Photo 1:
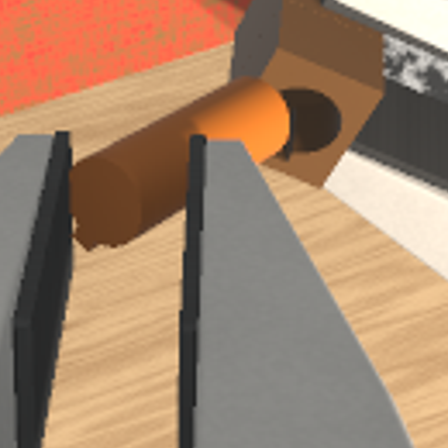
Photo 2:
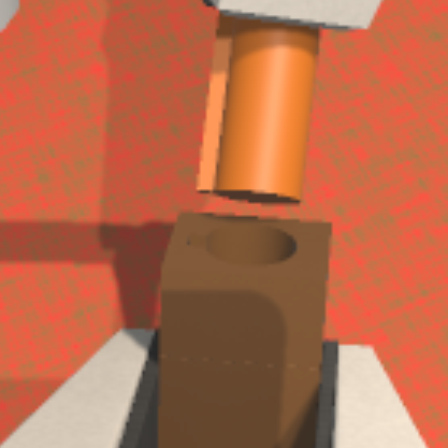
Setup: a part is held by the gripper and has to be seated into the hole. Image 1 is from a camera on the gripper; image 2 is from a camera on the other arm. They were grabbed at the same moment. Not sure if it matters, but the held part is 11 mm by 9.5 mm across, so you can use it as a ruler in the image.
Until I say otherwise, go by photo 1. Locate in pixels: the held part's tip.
(254, 116)
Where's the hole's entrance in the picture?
(299, 120)
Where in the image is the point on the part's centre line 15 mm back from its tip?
(178, 159)
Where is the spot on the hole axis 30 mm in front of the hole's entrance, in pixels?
(286, 311)
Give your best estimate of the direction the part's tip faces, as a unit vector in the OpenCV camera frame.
[0.58, -0.22, 0.78]
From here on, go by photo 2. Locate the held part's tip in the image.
(257, 197)
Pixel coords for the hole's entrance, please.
(250, 244)
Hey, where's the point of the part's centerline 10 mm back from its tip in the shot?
(267, 105)
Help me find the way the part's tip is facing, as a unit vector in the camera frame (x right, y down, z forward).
[-0.11, 0.98, -0.14]
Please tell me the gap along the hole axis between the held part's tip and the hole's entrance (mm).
2.7 mm
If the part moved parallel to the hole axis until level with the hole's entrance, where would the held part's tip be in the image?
(255, 220)
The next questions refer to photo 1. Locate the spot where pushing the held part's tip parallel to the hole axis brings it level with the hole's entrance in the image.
(255, 101)
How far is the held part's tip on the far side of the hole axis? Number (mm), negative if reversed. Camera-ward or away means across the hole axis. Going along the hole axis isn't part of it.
-2.1
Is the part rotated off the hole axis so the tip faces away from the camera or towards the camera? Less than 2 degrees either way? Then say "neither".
Away
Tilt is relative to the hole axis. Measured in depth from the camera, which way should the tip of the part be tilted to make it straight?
Toward the camera
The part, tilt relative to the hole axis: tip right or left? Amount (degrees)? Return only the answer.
Right, 29 degrees
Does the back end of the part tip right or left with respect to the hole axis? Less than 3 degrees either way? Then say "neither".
Left
